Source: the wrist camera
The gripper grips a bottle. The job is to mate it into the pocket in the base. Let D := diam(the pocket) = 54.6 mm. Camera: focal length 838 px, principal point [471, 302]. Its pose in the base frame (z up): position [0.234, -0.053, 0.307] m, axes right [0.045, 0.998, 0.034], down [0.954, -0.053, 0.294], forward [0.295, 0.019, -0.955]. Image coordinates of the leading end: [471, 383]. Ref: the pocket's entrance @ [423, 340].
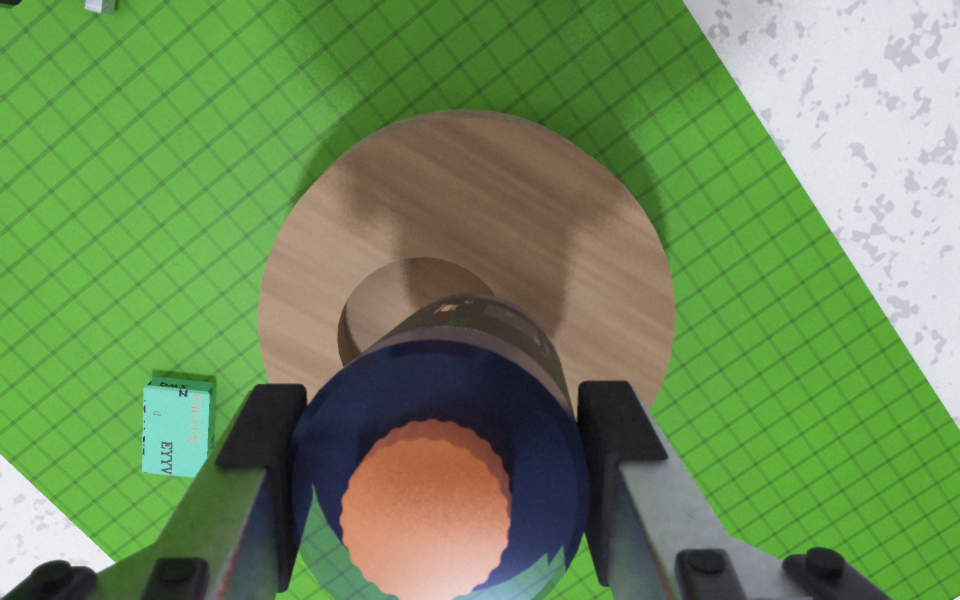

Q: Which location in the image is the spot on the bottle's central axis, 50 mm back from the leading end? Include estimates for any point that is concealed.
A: [457, 425]
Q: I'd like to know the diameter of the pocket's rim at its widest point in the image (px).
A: 171 px
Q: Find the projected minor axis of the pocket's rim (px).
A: 160 px
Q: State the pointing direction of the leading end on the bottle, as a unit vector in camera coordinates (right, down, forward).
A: [0.07, -0.09, 0.99]
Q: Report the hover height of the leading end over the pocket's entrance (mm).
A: 35.4 mm
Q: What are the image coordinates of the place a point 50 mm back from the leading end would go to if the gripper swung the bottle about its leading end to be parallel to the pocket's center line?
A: [479, 469]
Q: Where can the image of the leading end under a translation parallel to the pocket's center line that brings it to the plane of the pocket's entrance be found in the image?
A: [468, 340]
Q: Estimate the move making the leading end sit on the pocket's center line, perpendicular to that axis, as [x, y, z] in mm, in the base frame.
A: [-1.0, -14.3, 0.0]
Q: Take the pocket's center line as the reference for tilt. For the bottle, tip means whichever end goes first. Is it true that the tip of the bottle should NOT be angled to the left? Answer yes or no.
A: no
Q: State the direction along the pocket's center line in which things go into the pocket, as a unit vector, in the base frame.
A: [0.00, 0.00, -1.00]
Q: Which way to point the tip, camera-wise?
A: Toward the camera.
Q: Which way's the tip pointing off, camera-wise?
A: Away from the camera.
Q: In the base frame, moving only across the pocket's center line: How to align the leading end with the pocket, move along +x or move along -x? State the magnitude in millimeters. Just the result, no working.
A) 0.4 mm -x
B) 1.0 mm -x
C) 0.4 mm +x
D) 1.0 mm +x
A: B
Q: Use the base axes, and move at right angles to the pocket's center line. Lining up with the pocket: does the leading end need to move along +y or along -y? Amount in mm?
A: -y, 14.3 mm
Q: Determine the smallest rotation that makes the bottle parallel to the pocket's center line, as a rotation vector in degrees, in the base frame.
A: [-5, 12, 0]
